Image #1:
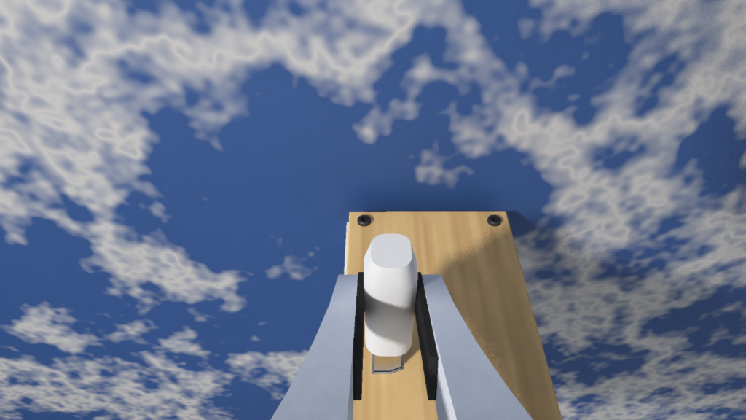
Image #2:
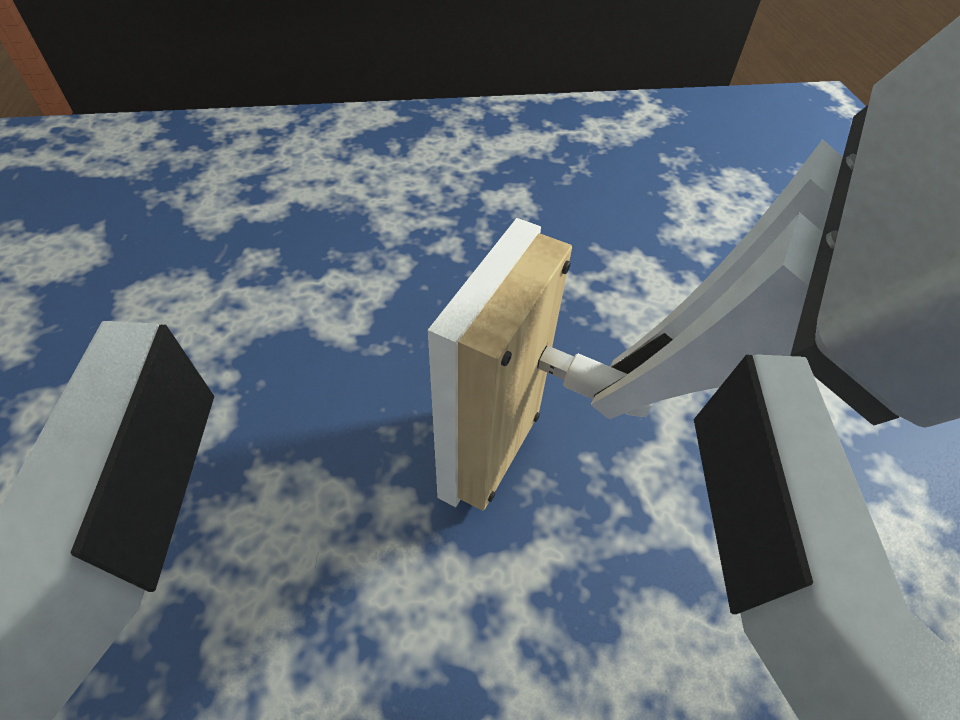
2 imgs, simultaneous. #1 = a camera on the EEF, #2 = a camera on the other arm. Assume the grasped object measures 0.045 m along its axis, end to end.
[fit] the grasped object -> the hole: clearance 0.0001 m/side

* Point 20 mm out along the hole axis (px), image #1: (388, 317)
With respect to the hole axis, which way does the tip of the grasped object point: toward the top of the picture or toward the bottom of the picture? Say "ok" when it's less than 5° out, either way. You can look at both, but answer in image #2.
ok
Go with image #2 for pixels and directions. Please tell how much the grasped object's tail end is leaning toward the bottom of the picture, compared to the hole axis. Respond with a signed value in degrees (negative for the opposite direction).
0
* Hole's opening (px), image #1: (387, 358)
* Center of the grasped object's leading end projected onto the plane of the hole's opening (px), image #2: (541, 357)
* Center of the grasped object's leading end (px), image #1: (387, 357)
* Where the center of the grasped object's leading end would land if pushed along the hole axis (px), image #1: (387, 358)
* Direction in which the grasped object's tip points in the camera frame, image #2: [-0.88, -0.39, 0.28]
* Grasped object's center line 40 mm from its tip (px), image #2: (638, 398)
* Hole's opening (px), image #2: (541, 357)
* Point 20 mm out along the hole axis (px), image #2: (588, 377)
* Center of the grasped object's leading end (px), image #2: (542, 357)
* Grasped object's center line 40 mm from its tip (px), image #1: (390, 266)
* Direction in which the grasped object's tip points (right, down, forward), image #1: [0.00, 0.72, 0.70]
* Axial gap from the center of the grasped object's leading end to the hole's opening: 0.2 mm
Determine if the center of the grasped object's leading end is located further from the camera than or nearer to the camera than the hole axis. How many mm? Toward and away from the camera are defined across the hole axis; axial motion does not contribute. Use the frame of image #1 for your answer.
0.0 mm
